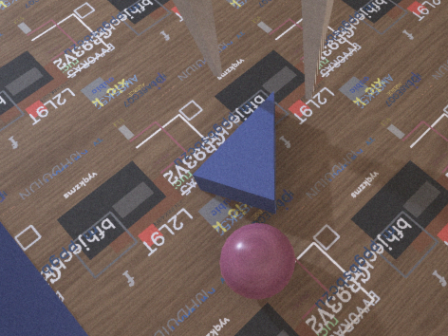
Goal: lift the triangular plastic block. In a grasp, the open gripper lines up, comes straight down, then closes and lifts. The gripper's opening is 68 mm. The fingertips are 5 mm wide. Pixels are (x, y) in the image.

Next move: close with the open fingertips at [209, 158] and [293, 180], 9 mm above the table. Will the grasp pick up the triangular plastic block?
Yes
